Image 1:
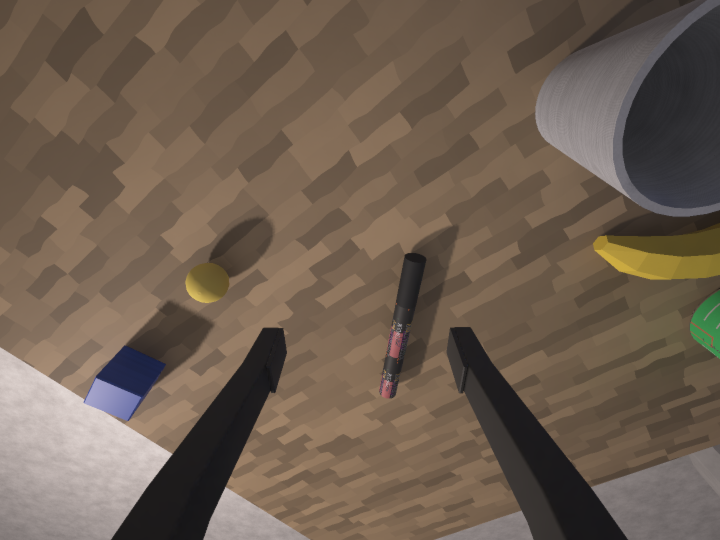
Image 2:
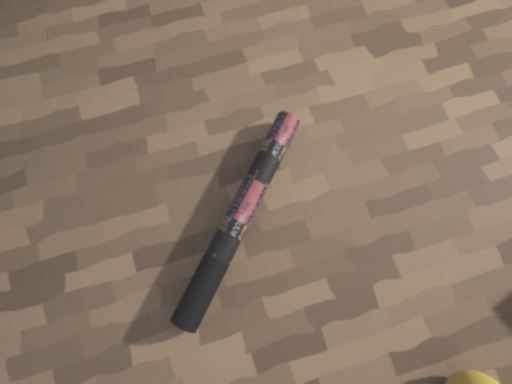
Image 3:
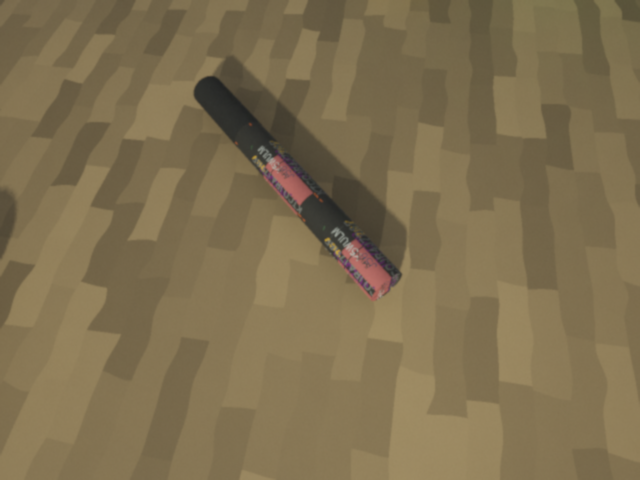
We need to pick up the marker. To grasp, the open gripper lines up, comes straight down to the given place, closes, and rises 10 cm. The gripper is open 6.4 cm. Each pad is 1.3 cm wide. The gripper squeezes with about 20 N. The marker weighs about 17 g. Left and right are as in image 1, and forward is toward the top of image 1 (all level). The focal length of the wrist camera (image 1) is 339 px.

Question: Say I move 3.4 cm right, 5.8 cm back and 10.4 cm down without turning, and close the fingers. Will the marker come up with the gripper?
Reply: No.

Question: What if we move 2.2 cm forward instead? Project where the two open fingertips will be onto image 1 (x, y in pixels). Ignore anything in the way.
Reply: [277, 293] and [454, 292]

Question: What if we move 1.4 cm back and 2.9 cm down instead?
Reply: [300, 323] and [431, 323]

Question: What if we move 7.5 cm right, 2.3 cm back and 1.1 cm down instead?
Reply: [460, 366] and [603, 365]

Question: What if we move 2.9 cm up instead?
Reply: [266, 399] and [467, 399]

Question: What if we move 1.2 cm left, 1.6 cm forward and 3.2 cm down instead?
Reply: [269, 266] and [410, 265]

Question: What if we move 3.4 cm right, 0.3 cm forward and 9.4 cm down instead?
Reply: [369, 238] and [471, 238]

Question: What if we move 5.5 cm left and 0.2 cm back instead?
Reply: [149, 343] and [308, 343]

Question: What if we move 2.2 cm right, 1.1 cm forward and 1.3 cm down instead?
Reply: [342, 300] and [498, 300]
